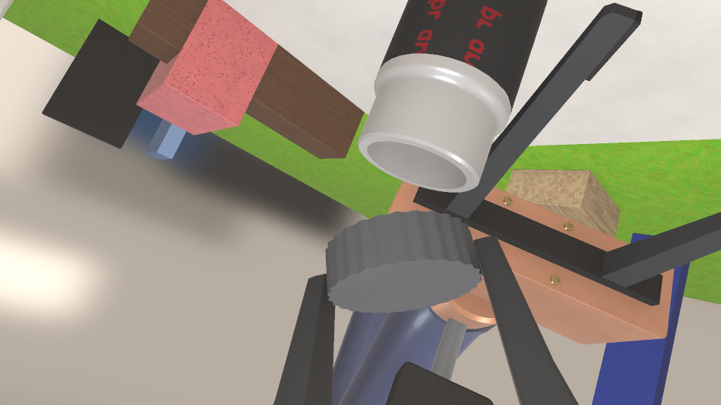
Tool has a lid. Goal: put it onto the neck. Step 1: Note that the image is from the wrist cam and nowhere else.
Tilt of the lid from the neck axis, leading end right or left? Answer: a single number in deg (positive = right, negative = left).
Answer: -26
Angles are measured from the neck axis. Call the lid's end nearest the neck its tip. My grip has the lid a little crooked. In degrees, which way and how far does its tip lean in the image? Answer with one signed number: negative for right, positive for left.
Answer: 26°
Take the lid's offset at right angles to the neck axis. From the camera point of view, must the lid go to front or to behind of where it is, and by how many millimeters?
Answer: To front, 3.3 mm
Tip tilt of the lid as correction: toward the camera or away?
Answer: As correction, the tip should be tilted 21° toward the camera.
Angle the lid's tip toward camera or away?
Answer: toward
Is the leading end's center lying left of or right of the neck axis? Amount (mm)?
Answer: Right, 3.5 mm
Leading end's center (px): (397, 247)
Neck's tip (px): (415, 167)
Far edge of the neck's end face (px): (410, 183)
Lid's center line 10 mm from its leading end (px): (402, 278)
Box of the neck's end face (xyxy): [359, 136, 475, 192]
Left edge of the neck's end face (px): (359, 147)
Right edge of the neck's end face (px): (473, 187)
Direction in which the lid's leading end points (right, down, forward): [-0.09, -0.84, 0.53]
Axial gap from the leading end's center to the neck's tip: 25.5 mm
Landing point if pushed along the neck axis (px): (424, 173)
